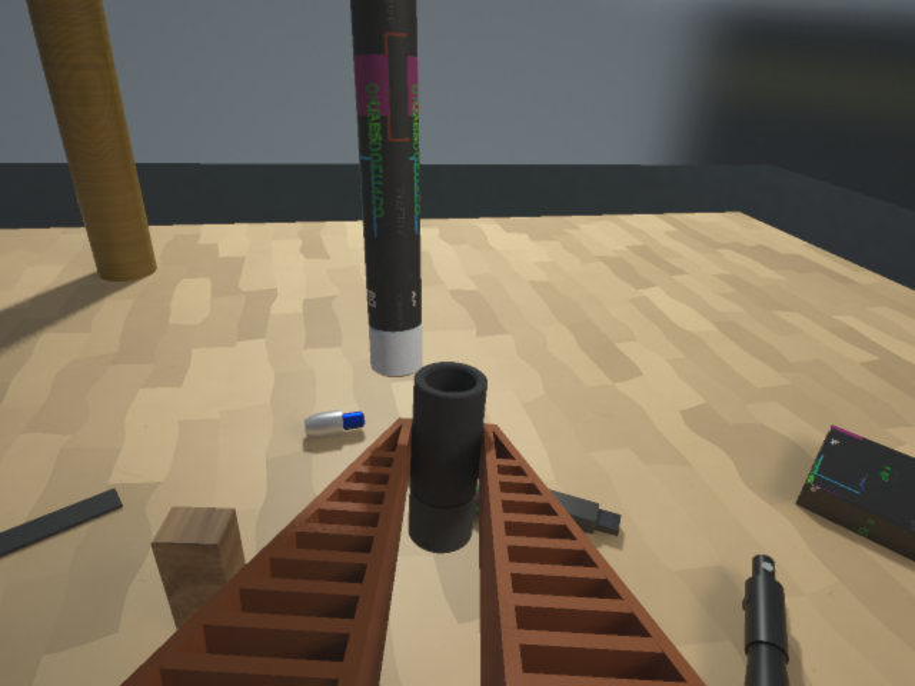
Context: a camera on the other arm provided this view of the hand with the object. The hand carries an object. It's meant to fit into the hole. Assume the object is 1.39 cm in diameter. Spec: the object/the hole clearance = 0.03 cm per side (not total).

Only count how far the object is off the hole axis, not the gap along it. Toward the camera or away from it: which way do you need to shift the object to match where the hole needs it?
Away

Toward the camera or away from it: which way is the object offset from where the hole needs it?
Toward

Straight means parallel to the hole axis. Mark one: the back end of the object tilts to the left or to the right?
left

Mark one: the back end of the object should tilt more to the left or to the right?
right

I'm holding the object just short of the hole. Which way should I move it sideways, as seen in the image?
Right.

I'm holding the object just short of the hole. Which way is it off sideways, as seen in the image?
Left.

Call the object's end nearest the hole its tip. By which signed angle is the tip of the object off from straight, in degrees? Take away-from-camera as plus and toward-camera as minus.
-2°

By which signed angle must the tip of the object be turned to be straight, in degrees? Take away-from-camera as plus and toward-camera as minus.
+2°

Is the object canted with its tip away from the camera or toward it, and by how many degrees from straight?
Tip toward the camera, 2°
